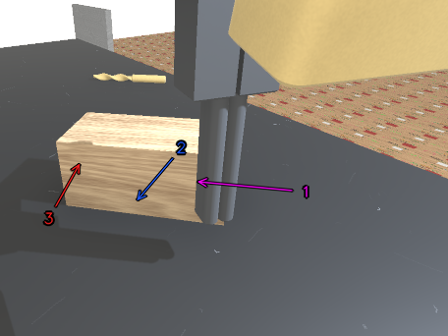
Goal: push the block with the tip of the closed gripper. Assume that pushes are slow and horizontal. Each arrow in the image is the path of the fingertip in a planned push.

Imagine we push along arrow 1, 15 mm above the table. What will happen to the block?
It slides along with almost no turn.
